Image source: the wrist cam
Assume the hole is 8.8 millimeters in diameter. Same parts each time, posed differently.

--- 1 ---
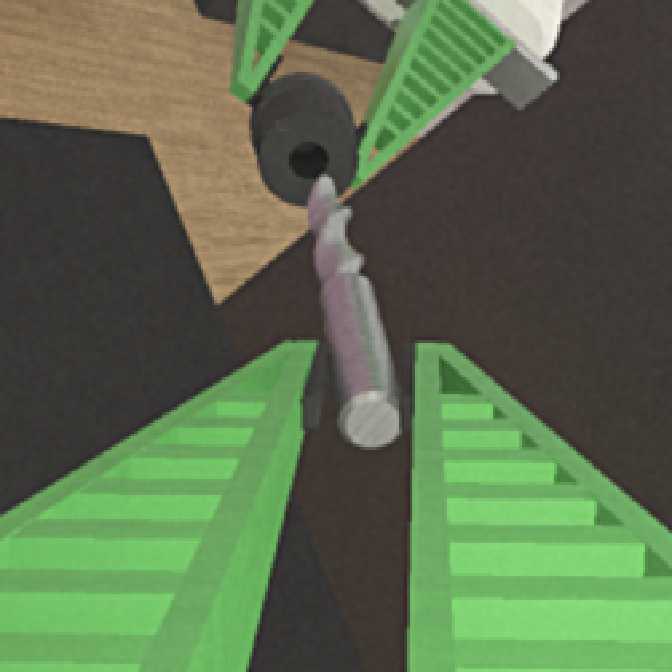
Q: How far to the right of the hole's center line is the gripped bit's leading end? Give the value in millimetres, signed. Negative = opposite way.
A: 2.0

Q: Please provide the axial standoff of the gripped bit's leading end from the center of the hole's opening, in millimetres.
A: 22.2

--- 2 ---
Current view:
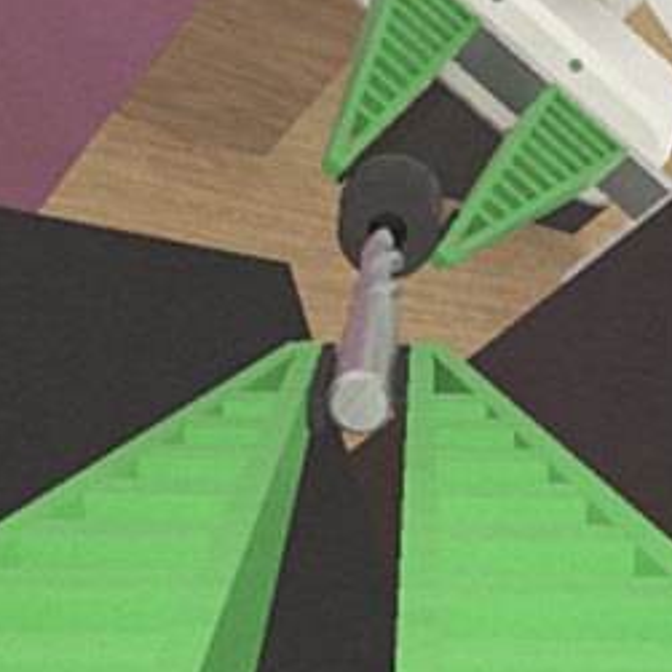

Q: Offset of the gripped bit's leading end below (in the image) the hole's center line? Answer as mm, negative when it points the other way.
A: 0.0

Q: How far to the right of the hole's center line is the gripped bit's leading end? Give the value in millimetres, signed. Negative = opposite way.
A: 0.0

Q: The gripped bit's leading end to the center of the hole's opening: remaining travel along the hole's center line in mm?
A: Can't tell exactly from nearly end-on: about 8 to 31 mm. A side view would settle it.

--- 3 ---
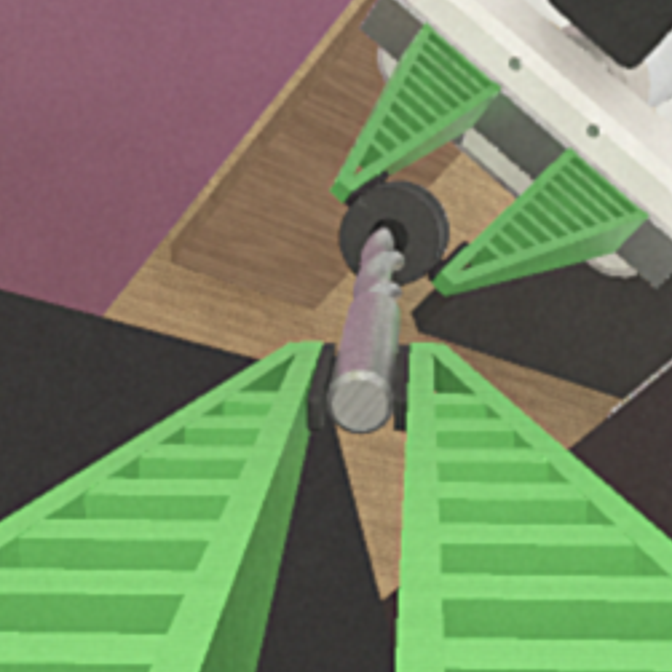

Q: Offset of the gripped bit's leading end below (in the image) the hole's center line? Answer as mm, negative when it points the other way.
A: 1.1

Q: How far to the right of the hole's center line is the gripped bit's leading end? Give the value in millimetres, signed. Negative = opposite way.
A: 0.9

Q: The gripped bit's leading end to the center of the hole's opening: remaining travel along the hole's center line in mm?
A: Can't tell exactly from nearly end-on: about 10 to 33 mm. A side view would settle it.
